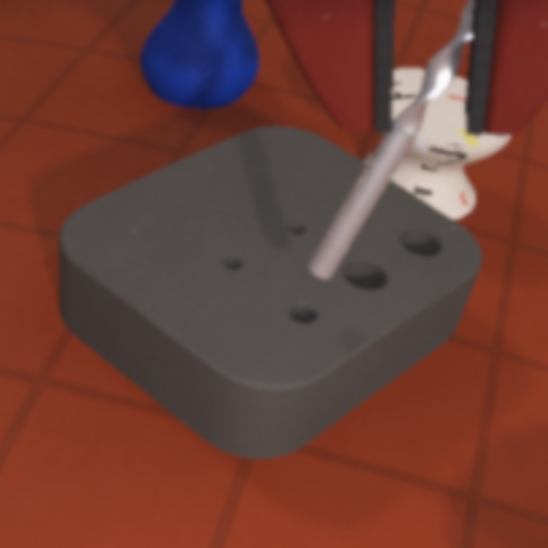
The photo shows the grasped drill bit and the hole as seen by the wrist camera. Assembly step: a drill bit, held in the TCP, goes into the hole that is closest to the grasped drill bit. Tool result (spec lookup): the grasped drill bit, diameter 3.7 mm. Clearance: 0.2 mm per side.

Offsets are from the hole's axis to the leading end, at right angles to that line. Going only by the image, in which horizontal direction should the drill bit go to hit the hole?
Leftward

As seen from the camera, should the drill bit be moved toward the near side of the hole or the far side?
near

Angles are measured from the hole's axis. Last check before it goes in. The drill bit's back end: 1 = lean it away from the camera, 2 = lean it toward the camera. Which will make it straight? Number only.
2

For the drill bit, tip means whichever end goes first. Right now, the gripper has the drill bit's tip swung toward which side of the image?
Left
